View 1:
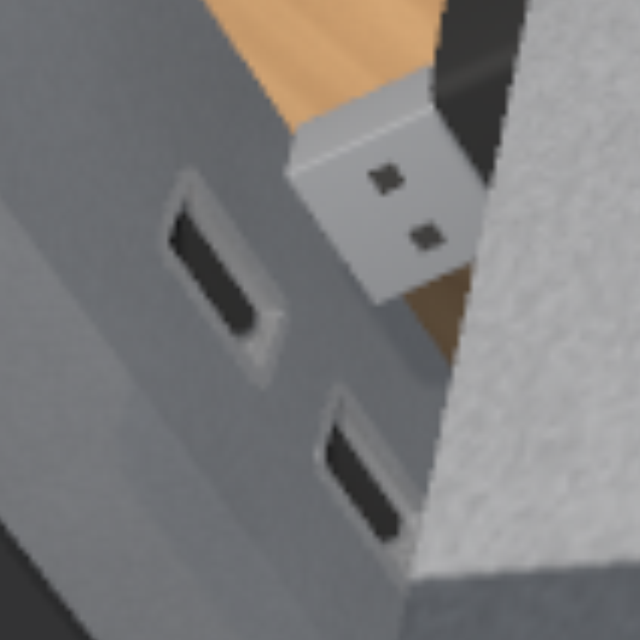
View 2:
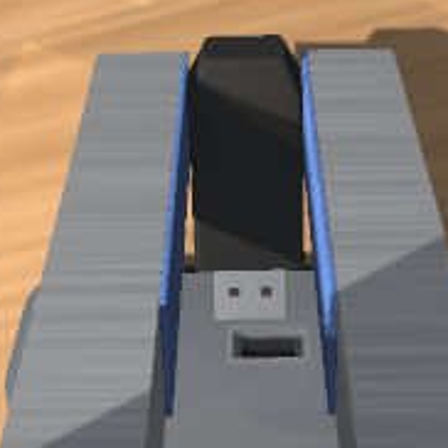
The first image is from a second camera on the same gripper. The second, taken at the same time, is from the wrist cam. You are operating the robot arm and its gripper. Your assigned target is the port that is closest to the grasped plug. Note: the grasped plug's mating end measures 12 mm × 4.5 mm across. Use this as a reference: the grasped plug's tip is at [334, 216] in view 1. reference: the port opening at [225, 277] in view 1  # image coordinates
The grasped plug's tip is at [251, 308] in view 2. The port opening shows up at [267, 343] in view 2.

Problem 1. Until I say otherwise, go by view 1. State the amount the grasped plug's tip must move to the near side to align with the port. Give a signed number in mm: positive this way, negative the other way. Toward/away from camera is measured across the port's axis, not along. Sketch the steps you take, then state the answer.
View 1: tip at [334, 216], port at [225, 277]
View 2: tip at [251, 308], port at [267, 343]
Let g be the gap along the axis, d the offset away from view 1's camera, and s the offset downward in view 1
s ≈ -1.1 mm
In view 1 it looks 7.2 mm out along the axis: 0.85 g + 0.53 d = 7.2
In view 2 it looks -2.8 mm across the axis (right is positive): 0.61 d + 0.8 s = -2.8
Solving: g = 10.4 mm, d = -3.1 mm
Answer: -3.1

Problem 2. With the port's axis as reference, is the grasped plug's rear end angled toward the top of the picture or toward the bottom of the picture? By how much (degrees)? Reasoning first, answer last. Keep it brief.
Tip at [334, 216]
10 mm back along its center line: [469, 154]
If it were straight, that would be at [468, 165]
The difference has a component of 10.6 px toward the top of the picture
At about 16.76 px/mm, that's 10.6 / 16.76 = 0.6 mm
Its rear end leans asin(0.6 / 10) = 3° that way, so its tip points toward the bottom of the picture
Answer: up, 3 degrees

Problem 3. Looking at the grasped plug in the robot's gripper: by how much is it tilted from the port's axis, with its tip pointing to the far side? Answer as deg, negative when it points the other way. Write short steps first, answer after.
If it were straight, the grasped plug would be seen about 61° from end-on
It's seen about 64° from end-on
Its rear end leans 64 - 61 = 3° to the far side, so its tip points to the near side
Answer: -3

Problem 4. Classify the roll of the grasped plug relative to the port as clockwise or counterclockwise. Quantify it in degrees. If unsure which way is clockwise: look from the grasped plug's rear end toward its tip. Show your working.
Across its tip, its midline runs from [288, 150] to [378, 281]
Matched to the port, that would run from [288, 150] to [378, 281]
So it's rolled about 0°
Answer: 0 degrees

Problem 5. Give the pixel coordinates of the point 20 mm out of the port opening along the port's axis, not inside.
[487, 178]

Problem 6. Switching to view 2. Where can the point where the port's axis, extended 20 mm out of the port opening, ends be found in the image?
[267, 256]

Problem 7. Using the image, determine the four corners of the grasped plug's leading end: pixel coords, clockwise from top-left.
[216, 298], [285, 296], [287, 319], [215, 321]

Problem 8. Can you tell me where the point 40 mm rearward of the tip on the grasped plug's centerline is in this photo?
[245, 100]

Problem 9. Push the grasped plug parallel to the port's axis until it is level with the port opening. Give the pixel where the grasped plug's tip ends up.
[251, 353]

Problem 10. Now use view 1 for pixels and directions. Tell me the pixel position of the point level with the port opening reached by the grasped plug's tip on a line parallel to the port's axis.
[196, 268]

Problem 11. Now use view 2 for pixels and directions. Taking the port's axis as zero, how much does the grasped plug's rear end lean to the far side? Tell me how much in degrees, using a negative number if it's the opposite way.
5

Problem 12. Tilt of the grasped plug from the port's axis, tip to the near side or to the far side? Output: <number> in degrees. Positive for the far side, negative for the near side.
-5
